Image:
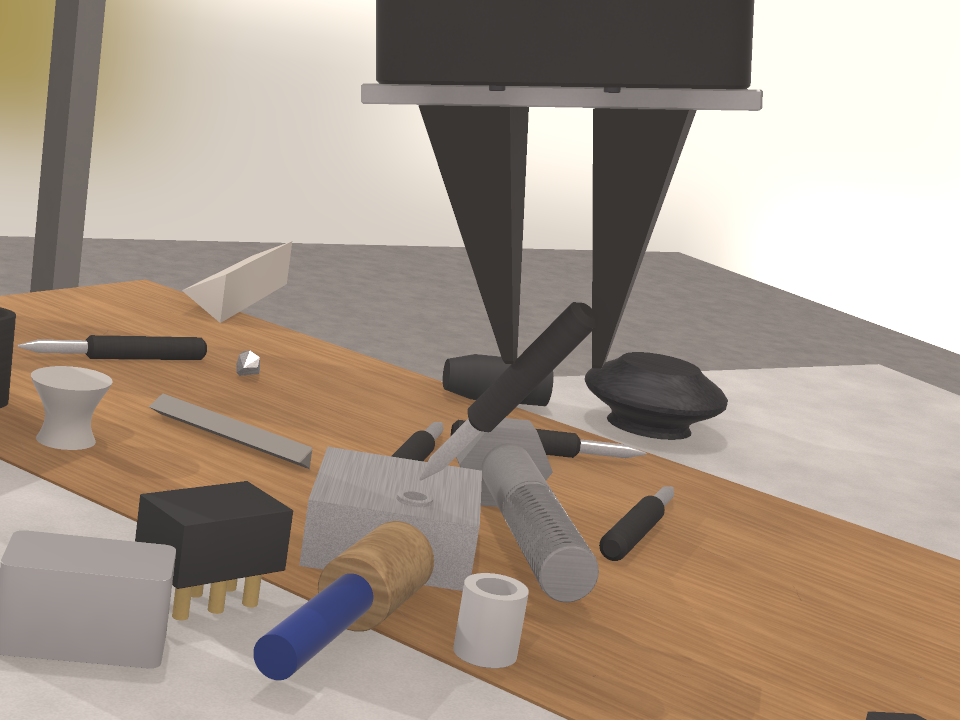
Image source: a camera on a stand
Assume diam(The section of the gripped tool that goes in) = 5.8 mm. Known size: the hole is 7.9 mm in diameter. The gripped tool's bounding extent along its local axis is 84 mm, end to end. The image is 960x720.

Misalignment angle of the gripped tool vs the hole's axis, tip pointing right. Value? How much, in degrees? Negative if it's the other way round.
-30
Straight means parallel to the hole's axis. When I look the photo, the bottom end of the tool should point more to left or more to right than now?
right
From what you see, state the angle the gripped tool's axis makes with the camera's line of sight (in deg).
58
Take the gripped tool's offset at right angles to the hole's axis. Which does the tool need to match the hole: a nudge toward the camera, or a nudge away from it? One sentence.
It needs a nudge away from the camera.
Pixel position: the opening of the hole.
(415, 496)
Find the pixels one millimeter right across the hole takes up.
3.1
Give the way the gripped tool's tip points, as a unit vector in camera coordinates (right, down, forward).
[-0.62, 0.64, 0.45]
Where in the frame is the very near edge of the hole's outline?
(414, 500)
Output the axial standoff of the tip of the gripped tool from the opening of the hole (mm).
7
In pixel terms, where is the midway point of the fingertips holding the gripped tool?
(554, 364)
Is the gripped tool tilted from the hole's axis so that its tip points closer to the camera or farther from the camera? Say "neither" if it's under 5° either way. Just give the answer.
farther
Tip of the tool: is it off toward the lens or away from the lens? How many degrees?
Away from the lens, 18°
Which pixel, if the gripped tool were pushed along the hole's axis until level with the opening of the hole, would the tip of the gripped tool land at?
(417, 498)
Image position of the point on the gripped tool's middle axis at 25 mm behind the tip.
(467, 432)
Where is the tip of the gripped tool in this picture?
(420, 479)
